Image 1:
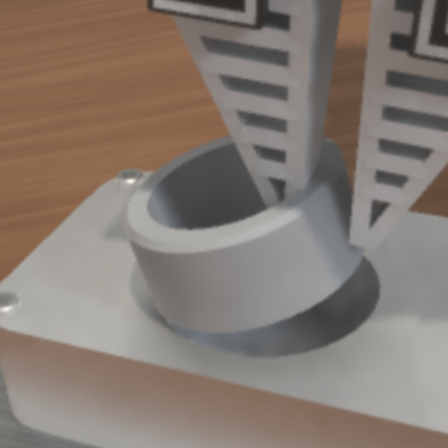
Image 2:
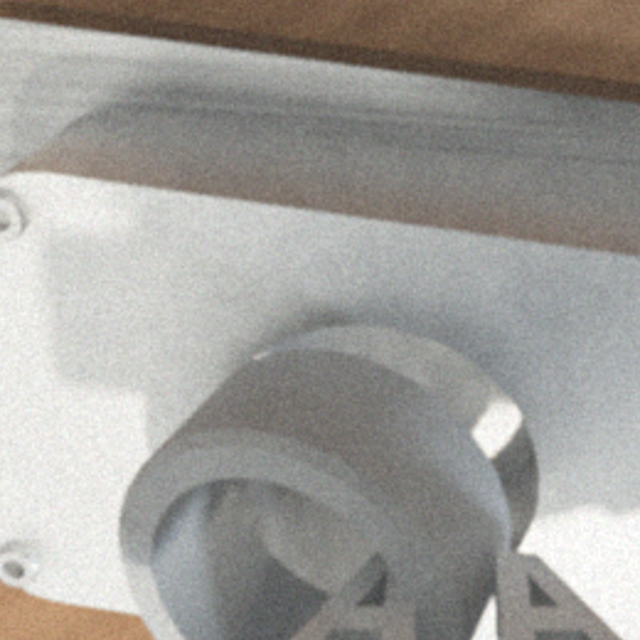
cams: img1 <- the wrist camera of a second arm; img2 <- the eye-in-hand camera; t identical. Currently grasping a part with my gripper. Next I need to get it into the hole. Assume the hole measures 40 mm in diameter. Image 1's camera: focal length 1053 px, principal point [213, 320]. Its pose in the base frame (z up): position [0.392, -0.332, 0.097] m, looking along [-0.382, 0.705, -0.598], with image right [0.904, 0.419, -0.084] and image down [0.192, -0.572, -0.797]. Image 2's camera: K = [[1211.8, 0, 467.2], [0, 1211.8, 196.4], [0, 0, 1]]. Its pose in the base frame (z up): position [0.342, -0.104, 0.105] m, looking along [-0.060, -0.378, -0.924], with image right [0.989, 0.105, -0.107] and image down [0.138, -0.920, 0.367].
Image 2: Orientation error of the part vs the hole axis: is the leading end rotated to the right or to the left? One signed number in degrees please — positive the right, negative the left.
12
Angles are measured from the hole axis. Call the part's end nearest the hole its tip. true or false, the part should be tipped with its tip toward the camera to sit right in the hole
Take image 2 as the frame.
false
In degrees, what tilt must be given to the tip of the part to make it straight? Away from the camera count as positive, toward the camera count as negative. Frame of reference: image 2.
+5°
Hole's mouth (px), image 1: [268, 288]
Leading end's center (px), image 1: [257, 264]
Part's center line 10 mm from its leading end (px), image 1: [241, 217]
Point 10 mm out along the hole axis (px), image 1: [265, 241]
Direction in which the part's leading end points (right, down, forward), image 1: [0.30, 0.79, 0.54]
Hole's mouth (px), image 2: [370, 475]
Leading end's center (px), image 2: [346, 499]
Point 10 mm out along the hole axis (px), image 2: [354, 528]
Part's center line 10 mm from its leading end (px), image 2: [308, 555]
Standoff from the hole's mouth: 5.0 mm
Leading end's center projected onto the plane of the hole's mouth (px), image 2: [355, 474]
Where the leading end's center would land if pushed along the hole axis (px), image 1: [258, 286]
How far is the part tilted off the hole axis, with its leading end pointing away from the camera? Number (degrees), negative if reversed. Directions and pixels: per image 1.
-2
